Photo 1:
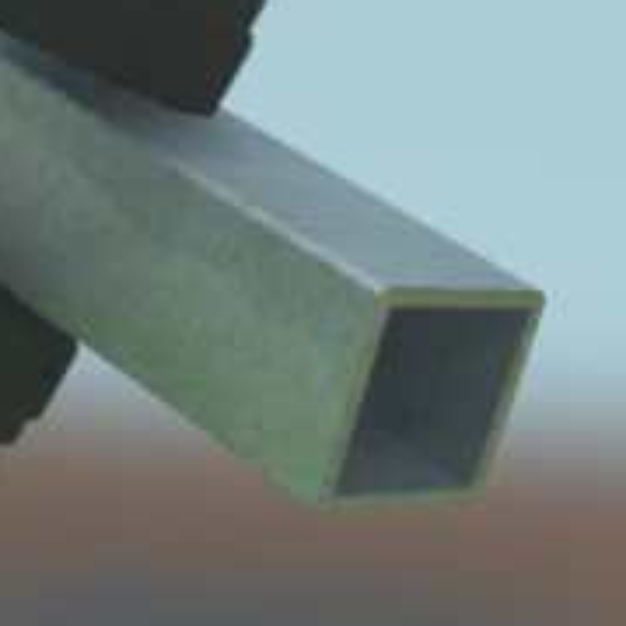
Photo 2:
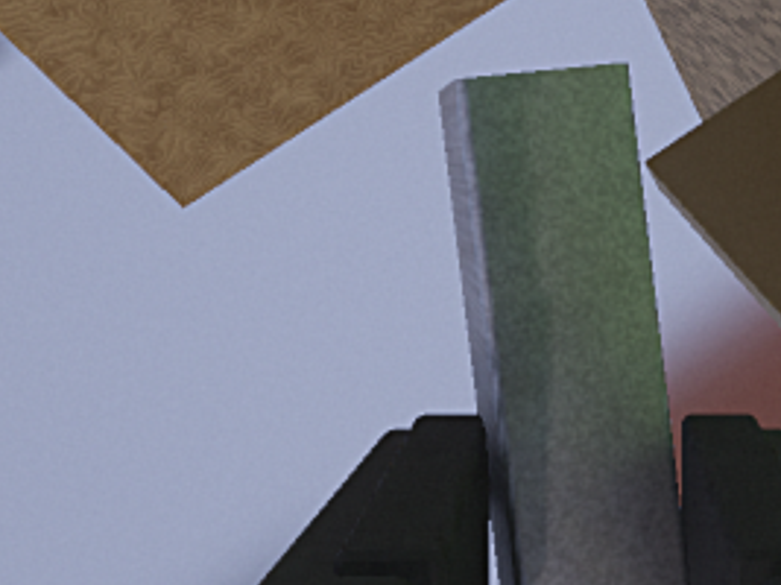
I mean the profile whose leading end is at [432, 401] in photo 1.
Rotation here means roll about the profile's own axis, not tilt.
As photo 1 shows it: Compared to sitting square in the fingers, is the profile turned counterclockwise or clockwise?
counterclockwise
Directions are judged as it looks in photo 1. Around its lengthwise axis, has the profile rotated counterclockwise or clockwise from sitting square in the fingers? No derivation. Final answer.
counterclockwise
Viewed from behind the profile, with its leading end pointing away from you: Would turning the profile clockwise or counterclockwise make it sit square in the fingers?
counterclockwise
